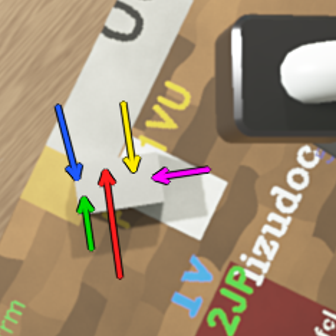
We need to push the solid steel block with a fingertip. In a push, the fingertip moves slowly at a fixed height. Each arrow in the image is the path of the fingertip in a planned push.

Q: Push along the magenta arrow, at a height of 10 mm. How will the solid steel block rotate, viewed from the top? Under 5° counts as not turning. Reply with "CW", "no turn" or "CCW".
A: no turn
